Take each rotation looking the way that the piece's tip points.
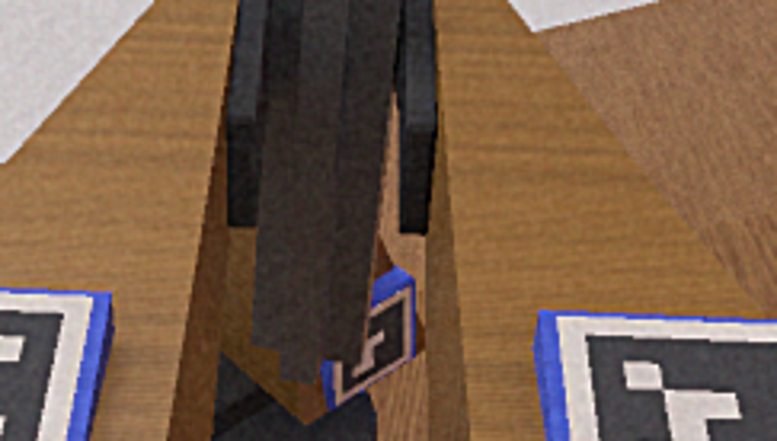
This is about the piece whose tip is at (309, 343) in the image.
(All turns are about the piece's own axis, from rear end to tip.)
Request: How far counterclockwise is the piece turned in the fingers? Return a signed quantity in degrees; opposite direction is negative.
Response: -11
